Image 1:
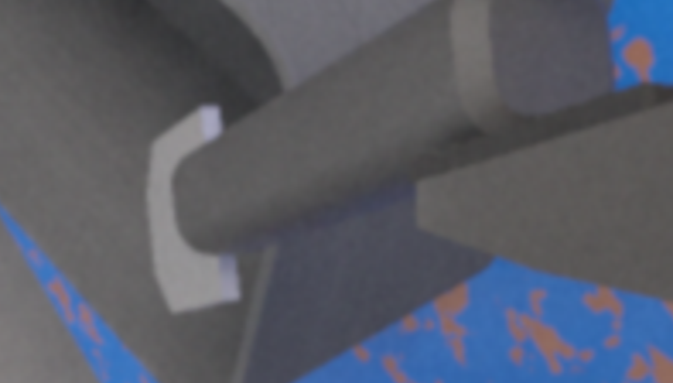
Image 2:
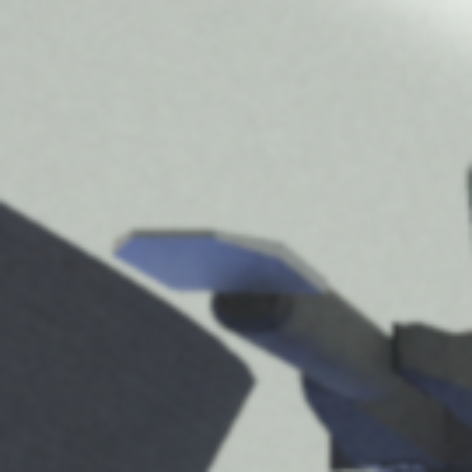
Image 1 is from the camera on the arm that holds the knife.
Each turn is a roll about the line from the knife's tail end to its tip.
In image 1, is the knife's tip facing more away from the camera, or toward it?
away
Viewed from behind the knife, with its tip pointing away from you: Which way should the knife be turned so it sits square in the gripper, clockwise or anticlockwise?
clockwise
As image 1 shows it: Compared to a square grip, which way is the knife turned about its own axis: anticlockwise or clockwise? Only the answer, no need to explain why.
anticlockwise
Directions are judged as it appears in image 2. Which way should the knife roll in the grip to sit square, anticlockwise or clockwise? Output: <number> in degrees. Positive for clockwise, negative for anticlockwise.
-7
